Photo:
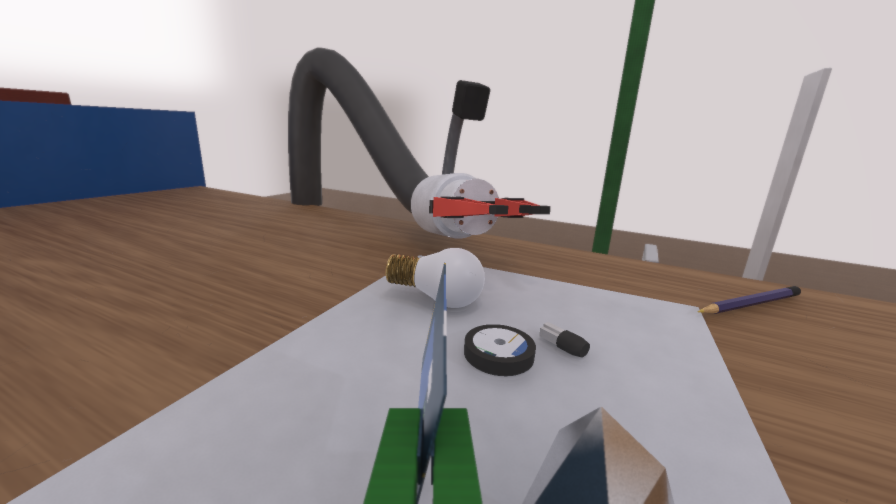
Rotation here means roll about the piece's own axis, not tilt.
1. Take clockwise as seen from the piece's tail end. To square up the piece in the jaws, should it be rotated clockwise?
no
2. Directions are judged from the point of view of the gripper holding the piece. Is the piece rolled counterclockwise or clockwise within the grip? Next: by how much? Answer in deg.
clockwise, 11 deg
